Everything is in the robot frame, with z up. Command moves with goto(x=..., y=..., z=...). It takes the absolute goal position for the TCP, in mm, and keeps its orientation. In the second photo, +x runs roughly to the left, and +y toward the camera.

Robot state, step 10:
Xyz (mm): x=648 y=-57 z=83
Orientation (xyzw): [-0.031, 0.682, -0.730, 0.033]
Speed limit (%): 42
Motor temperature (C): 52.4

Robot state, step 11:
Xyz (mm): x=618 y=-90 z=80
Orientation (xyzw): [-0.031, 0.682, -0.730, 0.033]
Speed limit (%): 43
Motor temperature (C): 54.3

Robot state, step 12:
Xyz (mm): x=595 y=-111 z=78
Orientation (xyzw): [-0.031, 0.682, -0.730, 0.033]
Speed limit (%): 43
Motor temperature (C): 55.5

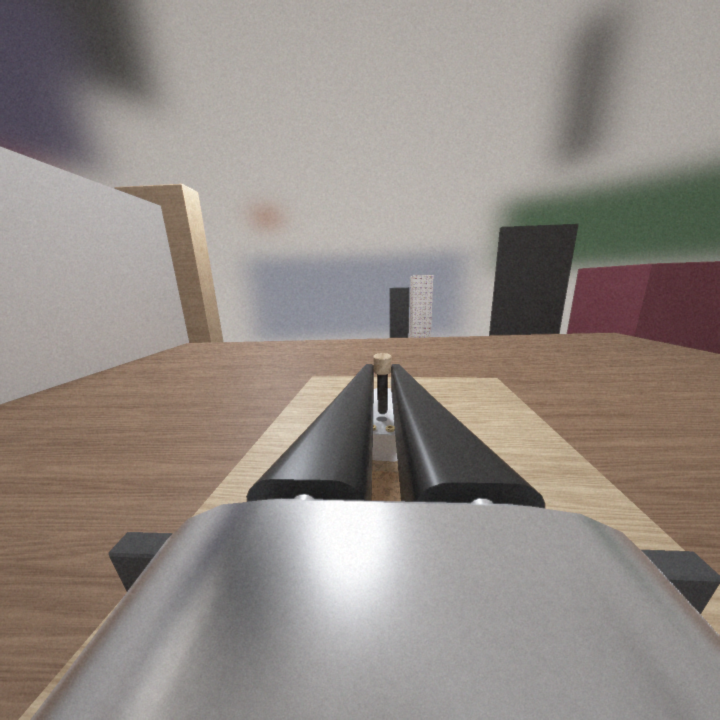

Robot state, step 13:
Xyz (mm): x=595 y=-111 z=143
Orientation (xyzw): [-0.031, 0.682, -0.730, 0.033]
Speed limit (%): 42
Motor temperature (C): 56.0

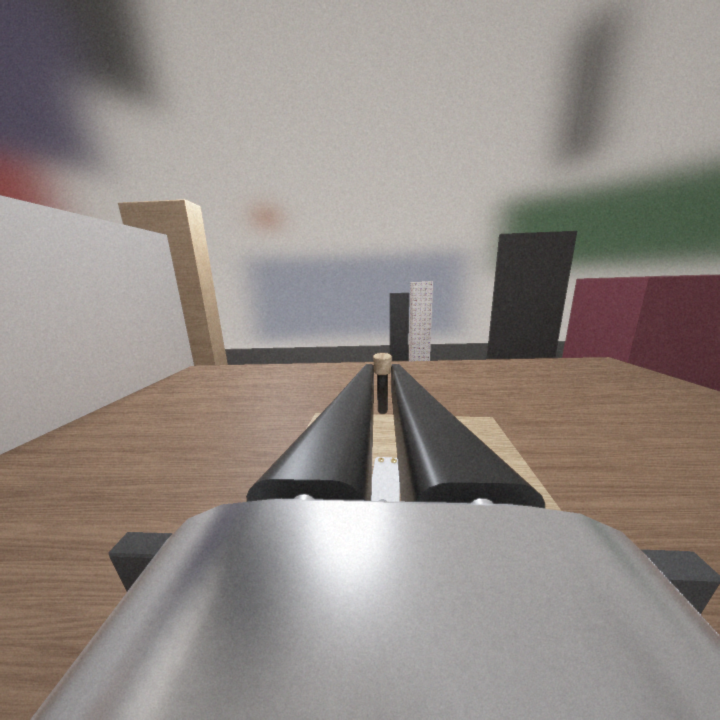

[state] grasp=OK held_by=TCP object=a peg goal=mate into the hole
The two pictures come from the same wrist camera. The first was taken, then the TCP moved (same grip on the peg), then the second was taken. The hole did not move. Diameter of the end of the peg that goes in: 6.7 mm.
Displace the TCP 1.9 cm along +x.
goto(x=614, y=-111, z=143)

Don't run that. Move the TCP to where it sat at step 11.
goto(x=618, y=-90, z=80)
